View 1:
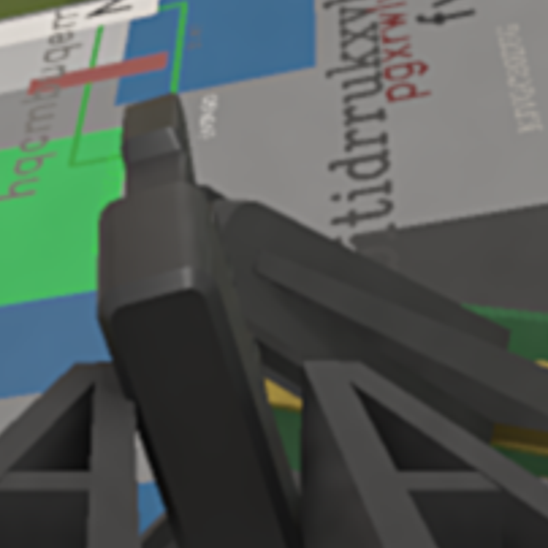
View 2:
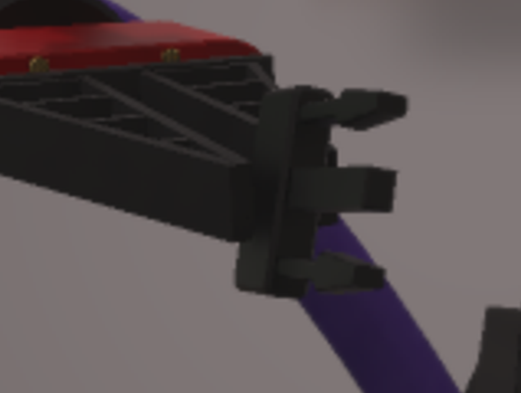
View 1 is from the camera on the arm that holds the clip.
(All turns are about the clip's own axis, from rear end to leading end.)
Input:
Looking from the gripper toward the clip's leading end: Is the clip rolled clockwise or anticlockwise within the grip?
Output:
Anticlockwise

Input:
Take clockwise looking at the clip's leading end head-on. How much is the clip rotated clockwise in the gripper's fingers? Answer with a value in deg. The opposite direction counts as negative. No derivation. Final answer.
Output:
17
